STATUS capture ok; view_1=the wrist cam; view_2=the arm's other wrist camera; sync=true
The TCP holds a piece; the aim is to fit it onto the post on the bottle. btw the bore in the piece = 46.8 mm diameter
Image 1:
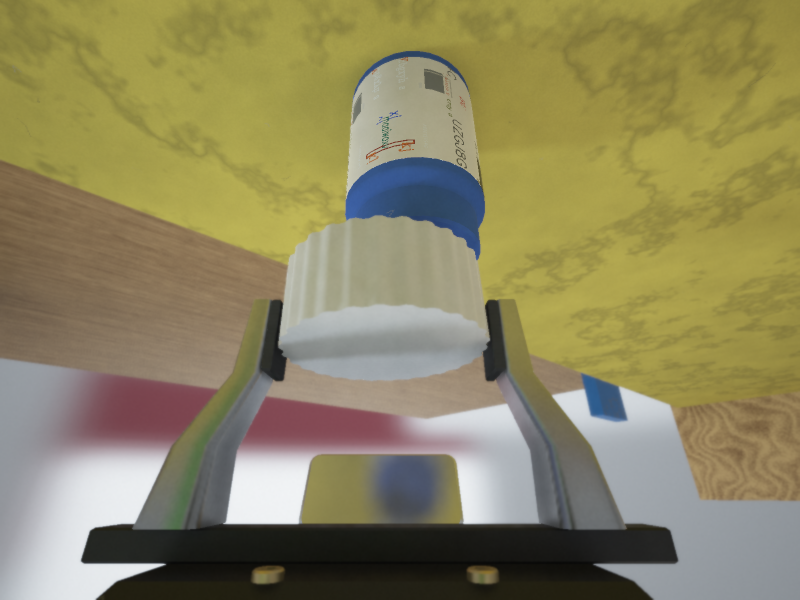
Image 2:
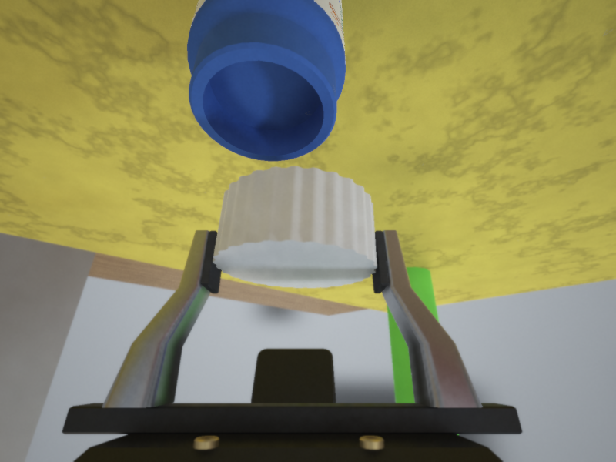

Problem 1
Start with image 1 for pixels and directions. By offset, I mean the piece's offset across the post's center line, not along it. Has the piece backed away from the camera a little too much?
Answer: No

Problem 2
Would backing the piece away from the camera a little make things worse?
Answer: No

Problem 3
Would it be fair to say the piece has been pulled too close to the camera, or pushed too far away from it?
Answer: pulled

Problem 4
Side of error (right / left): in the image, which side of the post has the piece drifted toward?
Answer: Left

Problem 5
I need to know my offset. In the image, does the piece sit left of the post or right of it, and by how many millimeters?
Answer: Left of it, 10.1 mm
